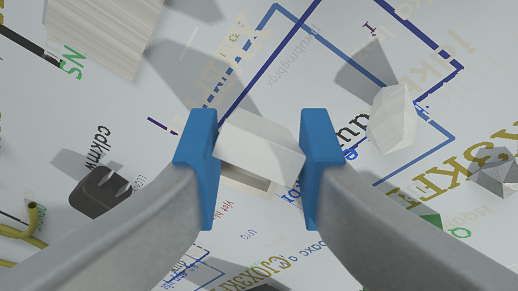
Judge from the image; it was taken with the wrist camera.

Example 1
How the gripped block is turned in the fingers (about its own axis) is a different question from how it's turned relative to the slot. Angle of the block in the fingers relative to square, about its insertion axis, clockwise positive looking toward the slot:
+23°

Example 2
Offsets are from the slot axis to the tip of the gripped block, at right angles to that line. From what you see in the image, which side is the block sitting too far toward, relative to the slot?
The right

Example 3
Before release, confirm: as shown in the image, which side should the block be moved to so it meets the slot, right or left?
Left

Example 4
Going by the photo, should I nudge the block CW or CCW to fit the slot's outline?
Nudge it 2° CCW.

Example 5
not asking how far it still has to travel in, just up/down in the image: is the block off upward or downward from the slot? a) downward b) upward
b

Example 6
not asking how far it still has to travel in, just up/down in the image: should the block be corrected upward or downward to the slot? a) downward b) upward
a

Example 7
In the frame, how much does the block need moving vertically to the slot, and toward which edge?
18 mm, toward the bottom edge
